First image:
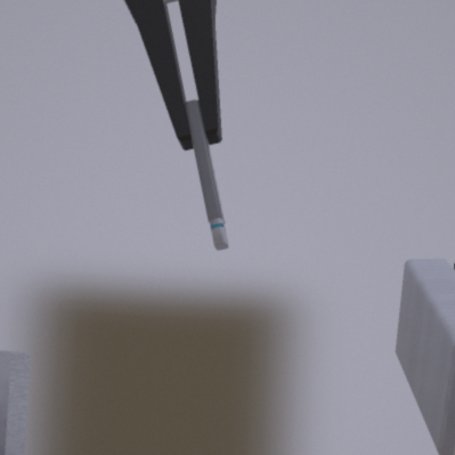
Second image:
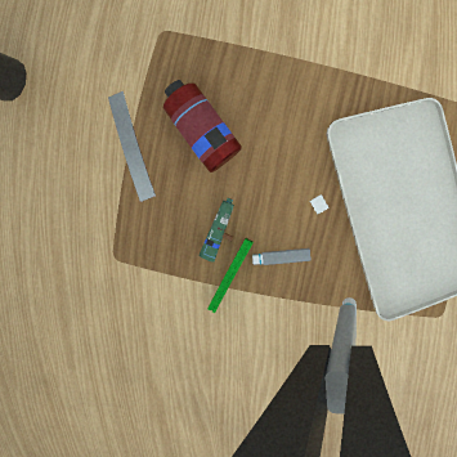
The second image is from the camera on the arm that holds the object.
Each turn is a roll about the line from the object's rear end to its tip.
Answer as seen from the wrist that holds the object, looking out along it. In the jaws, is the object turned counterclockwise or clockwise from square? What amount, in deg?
0°

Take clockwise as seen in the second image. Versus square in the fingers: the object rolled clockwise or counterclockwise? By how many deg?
0°
